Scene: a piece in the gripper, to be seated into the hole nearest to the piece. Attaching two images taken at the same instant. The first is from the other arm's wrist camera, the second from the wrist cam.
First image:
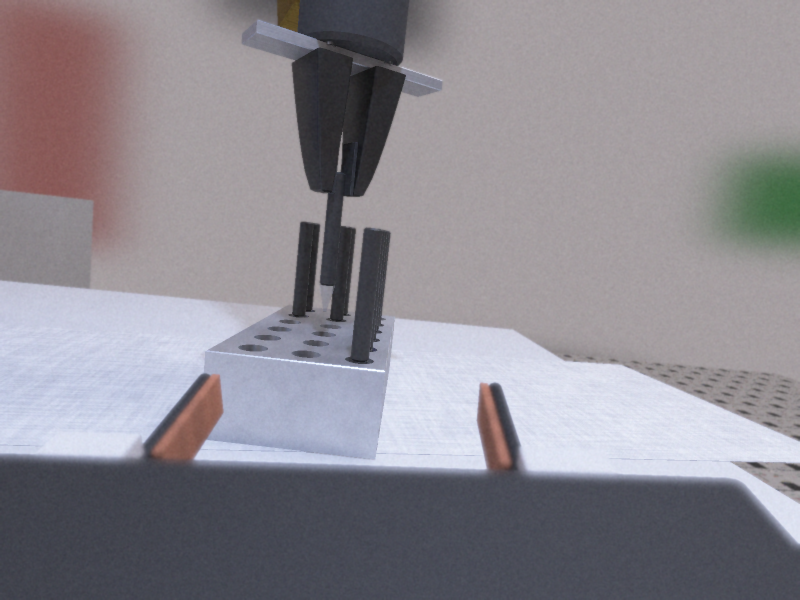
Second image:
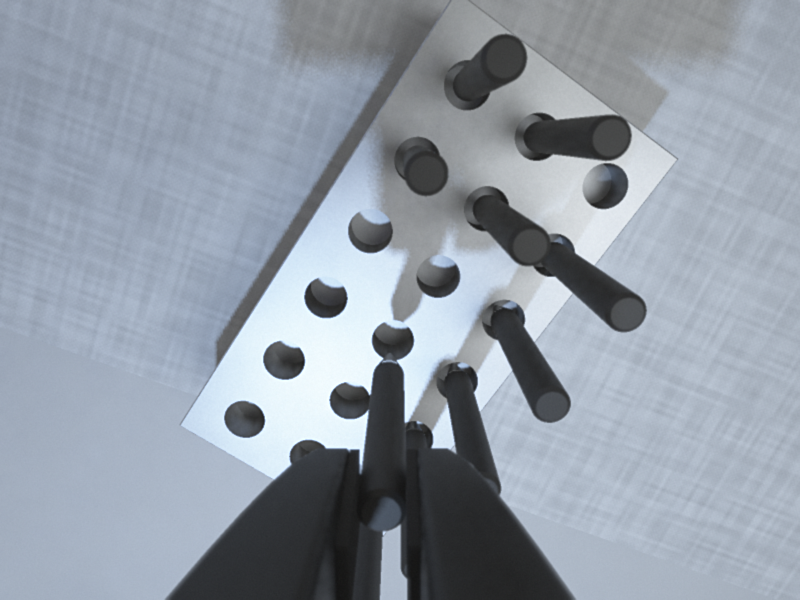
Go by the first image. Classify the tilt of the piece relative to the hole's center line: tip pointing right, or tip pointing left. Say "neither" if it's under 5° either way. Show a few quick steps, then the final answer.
Tip at (324, 311)
50 mm back along its center line: (332, 224)
If it were straight, that would be at (333, 224)
The difference has a component of 0.2 px left
At about 1.79 px/mm, that's 0.2 / 1.79 = 0.1 mm
Its back end leans asin(0.1 / 50) = 0° that way
Answer: neither
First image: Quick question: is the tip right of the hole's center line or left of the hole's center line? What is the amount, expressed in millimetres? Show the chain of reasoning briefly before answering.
Tip at (324, 311), hole at (323, 334)
Gap along the axis ≈ 13.5 mm
Pushed straight in, it lands at (322, 334)
Its miss has a component of 1.3 px left
Scale that way ≈ 1.74 px/mm
Offset = 1.3 / 1.74 = 0.7 mm
Answer: 0.7 mm left
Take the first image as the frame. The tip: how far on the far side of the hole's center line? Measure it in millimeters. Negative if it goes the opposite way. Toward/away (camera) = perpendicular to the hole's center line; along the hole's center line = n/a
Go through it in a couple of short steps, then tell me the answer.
The first image: tip at (324, 311), hole at (323, 334)
The second image: tip at (389, 355), hole at (392, 340)
Let g be the gap along the axis, d the offset away from the first image's camera, and s the offset to the right in the first image
s ≈ -0.7 mm
In the first image it looks 13.2 mm out along the axis: 0.98 g + 0.2 d = 13.2
In the second image it looks 4.6 mm out along the axis: 0.33 g - 0.86 d + 0.38 s = 4.6
Solving: g = 13.6 mm, d = -0.5 mm
Answer: -0.5
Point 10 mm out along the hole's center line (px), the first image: (325, 317)
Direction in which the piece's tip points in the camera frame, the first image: [-0.11, 0.99, 0.12]
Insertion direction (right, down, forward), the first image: [-0.11, 0.99, 0.12]
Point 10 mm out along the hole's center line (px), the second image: (392, 351)
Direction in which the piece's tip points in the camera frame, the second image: [0.00, -0.27, 0.96]
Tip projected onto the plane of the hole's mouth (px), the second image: (390, 340)
